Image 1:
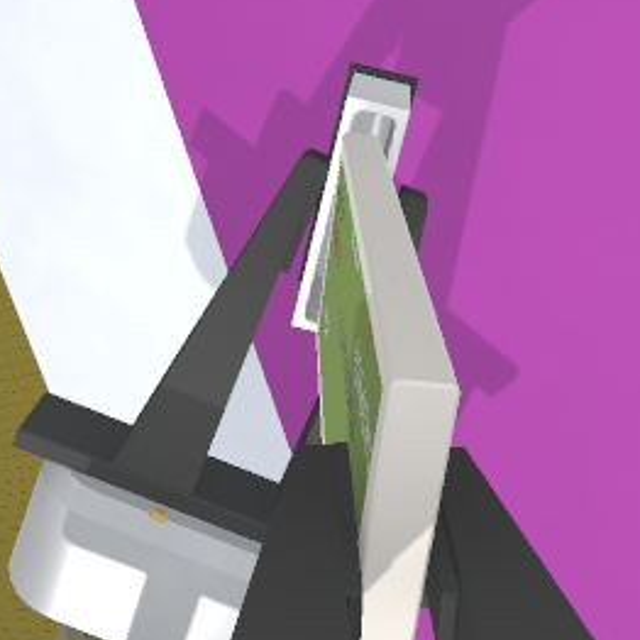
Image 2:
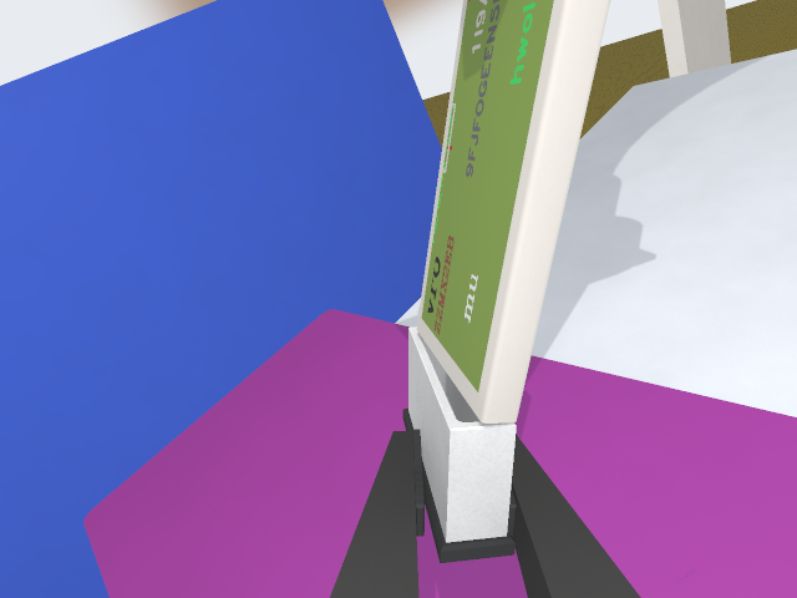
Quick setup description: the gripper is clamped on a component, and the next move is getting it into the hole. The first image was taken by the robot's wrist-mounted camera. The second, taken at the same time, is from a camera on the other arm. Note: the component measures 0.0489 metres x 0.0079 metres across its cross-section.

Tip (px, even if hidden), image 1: [346, 240]
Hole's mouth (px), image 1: [348, 223]
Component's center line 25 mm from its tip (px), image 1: [353, 288]
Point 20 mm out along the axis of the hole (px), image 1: [342, 256]
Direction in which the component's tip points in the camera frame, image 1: [0.00, -0.32, 0.95]
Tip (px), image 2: [457, 368]
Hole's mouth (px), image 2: [452, 365]
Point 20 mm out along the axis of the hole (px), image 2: [454, 289]
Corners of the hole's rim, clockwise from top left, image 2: [417, 329], [447, 327], [501, 418], [458, 422]
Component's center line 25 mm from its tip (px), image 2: [475, 269]
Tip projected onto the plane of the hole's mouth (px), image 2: [457, 372]
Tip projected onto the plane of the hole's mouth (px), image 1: [346, 239]
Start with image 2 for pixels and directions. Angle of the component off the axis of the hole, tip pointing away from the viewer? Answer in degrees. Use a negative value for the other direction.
-2
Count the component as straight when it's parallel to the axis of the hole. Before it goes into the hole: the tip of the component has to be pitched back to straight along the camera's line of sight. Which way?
Away from the lens
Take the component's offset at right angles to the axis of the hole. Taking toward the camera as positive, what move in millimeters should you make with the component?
-3.4 mm
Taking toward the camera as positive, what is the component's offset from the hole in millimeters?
3.4 mm
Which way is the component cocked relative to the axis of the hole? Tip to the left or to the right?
Left
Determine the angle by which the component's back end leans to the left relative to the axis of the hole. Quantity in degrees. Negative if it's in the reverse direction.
-7
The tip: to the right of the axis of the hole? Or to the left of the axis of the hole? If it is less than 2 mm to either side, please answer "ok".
ok
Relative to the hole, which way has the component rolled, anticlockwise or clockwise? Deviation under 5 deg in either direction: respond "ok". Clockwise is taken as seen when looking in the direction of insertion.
Anticlockwise
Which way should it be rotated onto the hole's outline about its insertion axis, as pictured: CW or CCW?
CW
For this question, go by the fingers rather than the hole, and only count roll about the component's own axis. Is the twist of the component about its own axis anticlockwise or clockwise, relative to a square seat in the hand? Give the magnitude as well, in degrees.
5 deg clockwise
